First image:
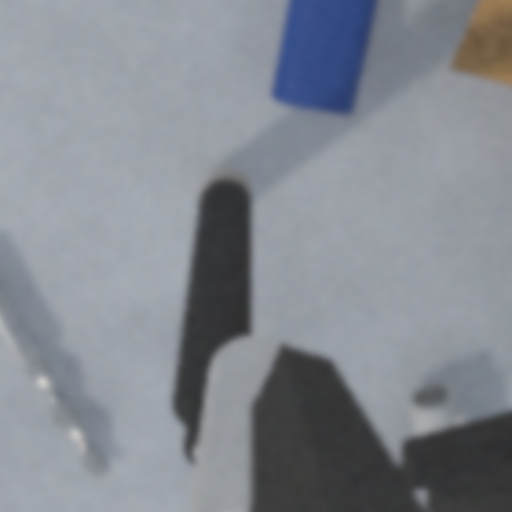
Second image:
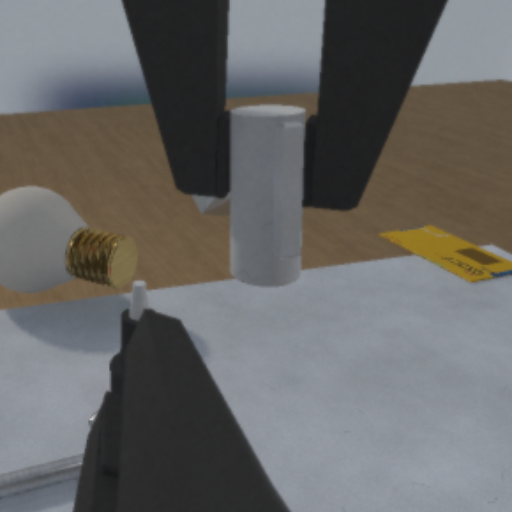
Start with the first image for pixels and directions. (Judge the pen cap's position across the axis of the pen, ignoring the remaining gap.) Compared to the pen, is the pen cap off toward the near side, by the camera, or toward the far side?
Toward the near side, 22.6 mm.

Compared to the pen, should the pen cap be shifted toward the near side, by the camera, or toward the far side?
Toward the far side, 22.6 mm.

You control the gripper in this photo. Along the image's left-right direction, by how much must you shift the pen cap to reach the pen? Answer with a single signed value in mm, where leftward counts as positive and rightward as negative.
+6.4 mm

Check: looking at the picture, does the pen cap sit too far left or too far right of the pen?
Too far right
